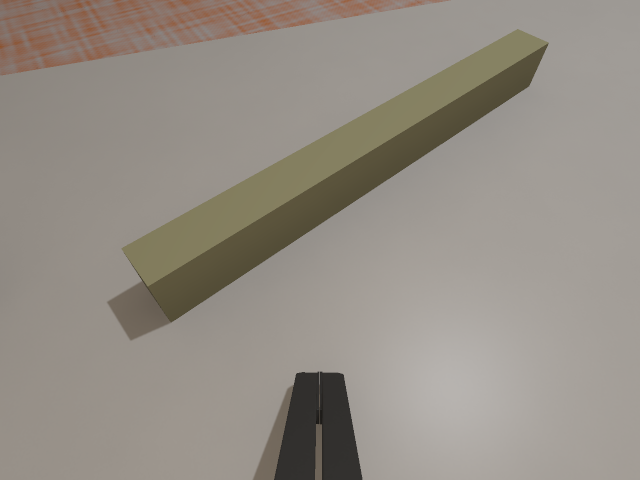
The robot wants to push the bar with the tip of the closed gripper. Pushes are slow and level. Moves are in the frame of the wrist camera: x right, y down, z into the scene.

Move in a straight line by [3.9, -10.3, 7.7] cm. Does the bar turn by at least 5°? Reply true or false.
false
